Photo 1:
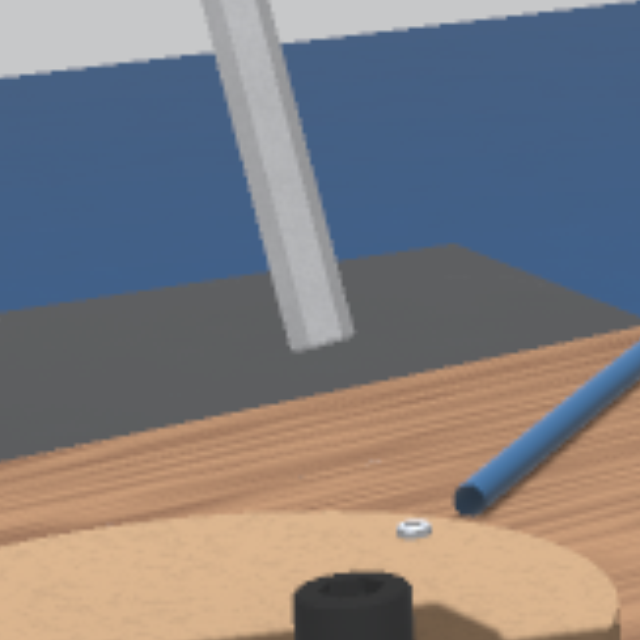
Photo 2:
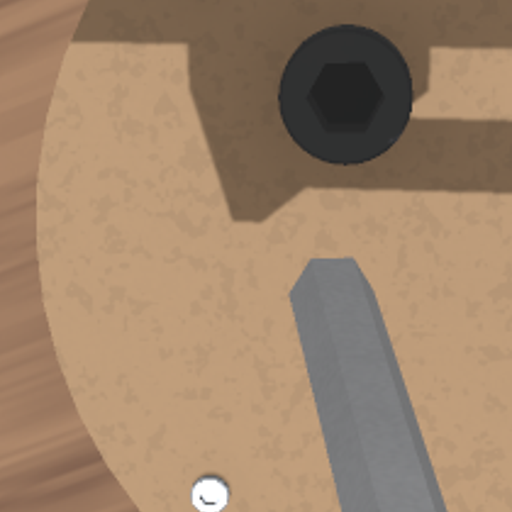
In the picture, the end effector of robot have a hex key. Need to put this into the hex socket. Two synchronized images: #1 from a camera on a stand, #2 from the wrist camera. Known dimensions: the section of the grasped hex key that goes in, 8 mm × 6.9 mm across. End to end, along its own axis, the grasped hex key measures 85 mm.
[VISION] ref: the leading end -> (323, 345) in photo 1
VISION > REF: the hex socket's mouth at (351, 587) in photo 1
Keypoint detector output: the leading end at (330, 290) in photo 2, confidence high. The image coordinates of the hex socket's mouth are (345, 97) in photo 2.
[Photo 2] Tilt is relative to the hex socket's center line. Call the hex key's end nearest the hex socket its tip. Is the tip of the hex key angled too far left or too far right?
Too far left
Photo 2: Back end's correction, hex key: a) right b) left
b
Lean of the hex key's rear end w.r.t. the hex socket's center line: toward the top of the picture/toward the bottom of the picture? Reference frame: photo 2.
down
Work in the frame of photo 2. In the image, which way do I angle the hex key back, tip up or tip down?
Tip down
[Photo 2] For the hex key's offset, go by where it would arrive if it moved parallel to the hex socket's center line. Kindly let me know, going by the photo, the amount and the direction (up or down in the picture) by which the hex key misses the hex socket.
Down, 15 mm
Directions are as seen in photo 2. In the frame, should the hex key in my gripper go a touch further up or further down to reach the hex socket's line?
up
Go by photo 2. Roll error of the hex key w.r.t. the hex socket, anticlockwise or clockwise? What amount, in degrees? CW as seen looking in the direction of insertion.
clockwise, 1°
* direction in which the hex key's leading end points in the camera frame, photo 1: [0.26, 0.96, -0.05]
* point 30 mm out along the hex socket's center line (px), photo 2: (339, 128)
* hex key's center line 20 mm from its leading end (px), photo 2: (359, 390)
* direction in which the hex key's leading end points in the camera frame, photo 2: [-0.11, -0.50, 0.86]
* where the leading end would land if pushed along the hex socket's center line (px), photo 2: (337, 244)
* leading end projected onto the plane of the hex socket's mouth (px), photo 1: (337, 553)
